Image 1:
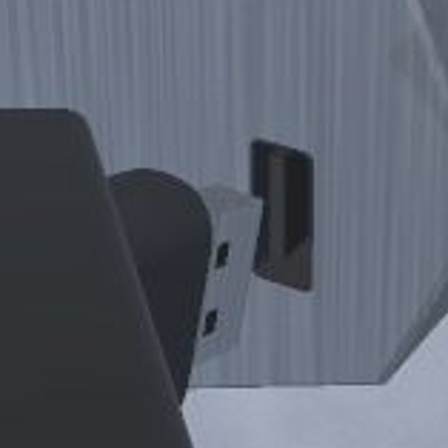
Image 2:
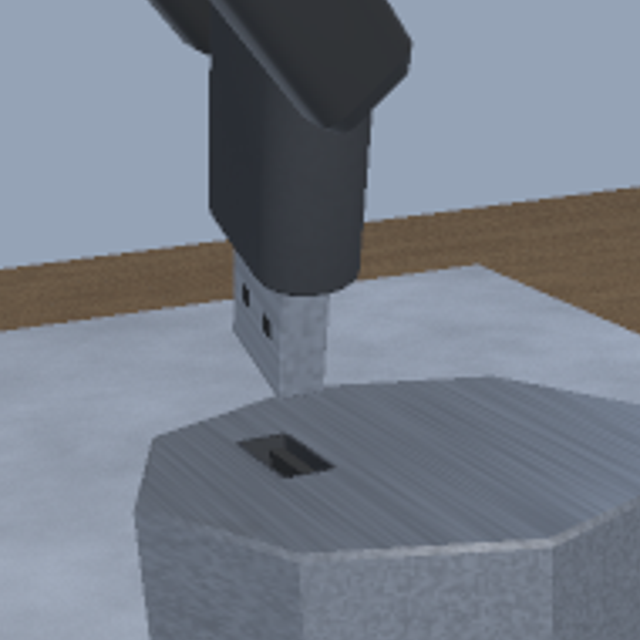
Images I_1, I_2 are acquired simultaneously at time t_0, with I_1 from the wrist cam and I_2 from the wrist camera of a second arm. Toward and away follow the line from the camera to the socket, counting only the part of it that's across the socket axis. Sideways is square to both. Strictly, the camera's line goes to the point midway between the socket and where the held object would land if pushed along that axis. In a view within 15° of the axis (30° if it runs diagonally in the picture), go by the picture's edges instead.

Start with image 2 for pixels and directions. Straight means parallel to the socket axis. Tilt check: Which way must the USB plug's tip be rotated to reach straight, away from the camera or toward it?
The tip must be rotated 18° toward the camera.
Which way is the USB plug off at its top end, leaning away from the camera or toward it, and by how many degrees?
Toward the camera, 18°
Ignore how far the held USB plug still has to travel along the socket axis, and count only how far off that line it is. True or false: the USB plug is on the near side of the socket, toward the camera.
True
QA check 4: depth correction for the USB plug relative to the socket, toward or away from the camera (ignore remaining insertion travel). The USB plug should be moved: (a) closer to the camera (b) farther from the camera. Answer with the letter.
b
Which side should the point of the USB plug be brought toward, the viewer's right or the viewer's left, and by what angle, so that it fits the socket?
The viewer's right, 6°
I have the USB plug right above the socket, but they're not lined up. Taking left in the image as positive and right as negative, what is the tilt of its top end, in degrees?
-6°
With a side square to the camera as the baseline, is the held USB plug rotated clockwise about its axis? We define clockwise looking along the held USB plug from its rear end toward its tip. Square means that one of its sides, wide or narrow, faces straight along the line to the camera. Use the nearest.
no
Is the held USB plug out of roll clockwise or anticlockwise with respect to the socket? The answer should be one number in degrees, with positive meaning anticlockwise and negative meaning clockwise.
-1
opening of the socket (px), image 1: (281, 216)
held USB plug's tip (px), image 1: (226, 265)
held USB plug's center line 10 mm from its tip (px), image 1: (160, 291)
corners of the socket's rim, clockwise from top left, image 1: (253, 140), (310, 156), (308, 289), (254, 272)
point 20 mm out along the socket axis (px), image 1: (148, 344)
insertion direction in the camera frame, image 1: [0.59, -0.42, 0.69]
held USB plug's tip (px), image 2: (277, 362)
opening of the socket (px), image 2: (285, 455)
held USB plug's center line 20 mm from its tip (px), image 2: (286, 156)
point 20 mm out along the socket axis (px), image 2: (267, 240)
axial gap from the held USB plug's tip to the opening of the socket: 9 mm
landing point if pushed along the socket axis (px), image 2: (285, 457)
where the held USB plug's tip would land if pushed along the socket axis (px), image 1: (284, 209)
